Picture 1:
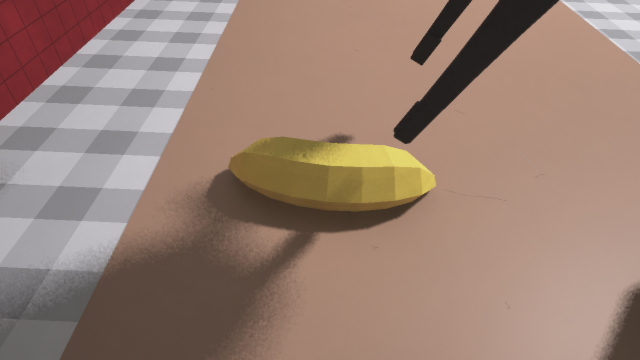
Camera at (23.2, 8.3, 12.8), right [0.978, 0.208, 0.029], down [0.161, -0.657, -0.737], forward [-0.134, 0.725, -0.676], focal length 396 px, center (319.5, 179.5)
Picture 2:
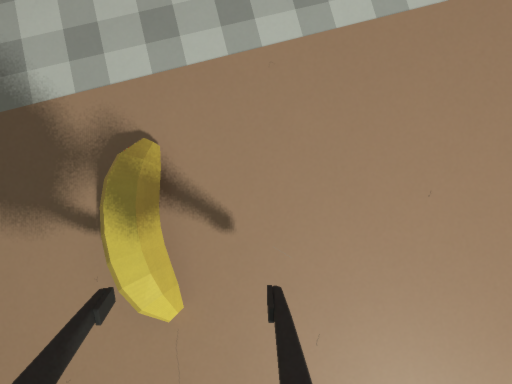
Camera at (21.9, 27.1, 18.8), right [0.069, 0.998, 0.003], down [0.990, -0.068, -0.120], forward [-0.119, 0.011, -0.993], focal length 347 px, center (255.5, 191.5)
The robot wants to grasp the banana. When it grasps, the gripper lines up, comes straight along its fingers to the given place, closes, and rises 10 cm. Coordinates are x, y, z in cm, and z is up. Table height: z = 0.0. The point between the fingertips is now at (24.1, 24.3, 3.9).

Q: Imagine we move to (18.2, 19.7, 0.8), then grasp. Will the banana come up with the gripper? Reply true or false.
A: true

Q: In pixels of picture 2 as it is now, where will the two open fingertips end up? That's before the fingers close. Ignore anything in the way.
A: (48, 173) and (169, 172)

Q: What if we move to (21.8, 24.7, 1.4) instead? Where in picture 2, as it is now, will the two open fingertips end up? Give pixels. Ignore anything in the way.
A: (142, 236) and (269, 234)

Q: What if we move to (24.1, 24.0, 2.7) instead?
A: (119, 289) and (259, 287)

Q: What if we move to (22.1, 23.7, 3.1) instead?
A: (107, 246) and (249, 244)
